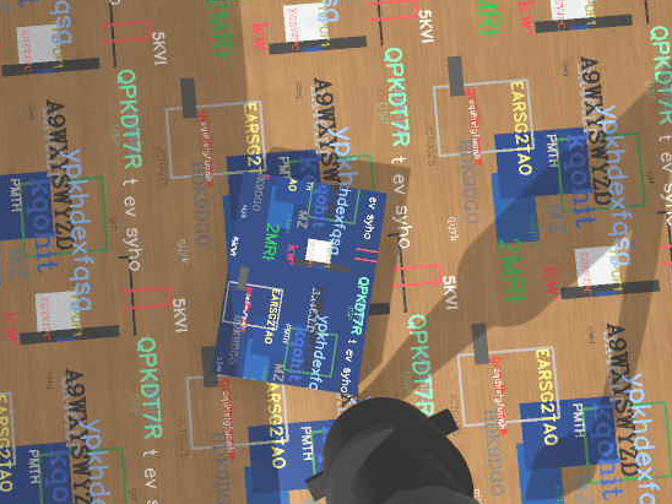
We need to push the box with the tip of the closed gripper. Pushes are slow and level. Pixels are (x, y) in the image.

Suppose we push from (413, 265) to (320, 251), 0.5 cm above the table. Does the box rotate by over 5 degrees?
Yes.
